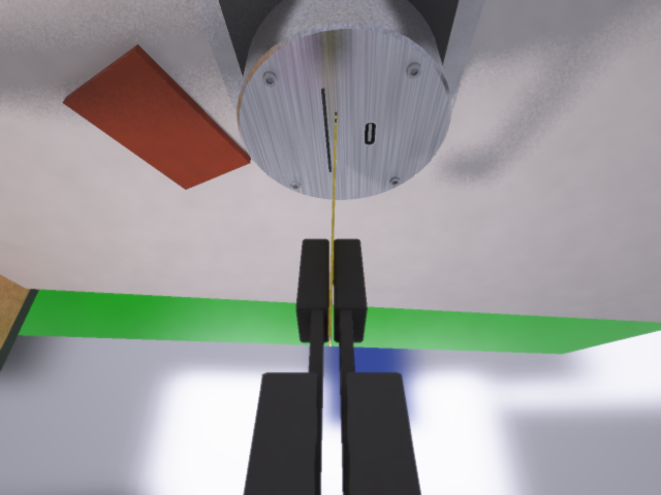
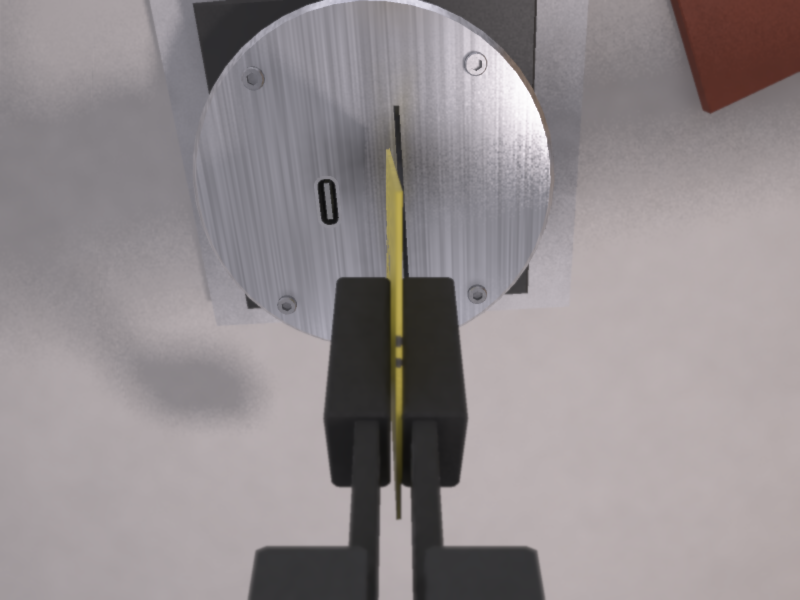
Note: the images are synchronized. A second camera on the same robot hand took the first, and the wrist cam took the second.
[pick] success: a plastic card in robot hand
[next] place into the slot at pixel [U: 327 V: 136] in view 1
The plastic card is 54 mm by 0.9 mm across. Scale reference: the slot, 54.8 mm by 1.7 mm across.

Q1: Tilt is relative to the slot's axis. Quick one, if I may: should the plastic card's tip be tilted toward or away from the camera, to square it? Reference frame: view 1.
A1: Away
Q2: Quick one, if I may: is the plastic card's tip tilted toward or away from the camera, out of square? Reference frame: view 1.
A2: Toward
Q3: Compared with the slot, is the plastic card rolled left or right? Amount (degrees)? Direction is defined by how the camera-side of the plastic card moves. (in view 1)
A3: Right, 4 degrees
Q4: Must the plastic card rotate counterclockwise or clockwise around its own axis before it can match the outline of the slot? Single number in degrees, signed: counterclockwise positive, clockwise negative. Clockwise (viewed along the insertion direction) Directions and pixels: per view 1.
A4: +4
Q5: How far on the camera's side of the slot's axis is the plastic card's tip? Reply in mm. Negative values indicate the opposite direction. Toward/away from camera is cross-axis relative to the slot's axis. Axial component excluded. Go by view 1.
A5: +8
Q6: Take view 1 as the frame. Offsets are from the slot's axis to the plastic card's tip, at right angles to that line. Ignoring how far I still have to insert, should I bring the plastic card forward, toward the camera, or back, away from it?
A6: I should bring it back.
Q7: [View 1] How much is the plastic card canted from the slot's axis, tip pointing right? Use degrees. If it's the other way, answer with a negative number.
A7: +2
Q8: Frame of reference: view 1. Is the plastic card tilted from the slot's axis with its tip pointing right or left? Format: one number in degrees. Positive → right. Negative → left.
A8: +2
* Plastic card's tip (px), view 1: [335, 154]
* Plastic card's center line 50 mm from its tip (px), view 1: [332, 253]
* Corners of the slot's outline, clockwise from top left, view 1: [321, 89], [324, 89], [331, 171], [328, 171]
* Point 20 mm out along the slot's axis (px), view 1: [326, 164]
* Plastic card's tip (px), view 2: [388, 246]
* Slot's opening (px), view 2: [401, 197]
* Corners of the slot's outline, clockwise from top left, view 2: [393, 108], [399, 107], [409, 277], [403, 277]
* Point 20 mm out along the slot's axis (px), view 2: [402, 219]
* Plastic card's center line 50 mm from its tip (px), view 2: [392, 299]
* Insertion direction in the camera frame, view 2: [0.00, -0.43, 0.90]
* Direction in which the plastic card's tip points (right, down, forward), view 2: [-0.03, -0.29, 0.96]
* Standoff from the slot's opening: 21 mm
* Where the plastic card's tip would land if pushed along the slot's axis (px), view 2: [388, 221]
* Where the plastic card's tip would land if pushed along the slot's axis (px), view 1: [334, 124]
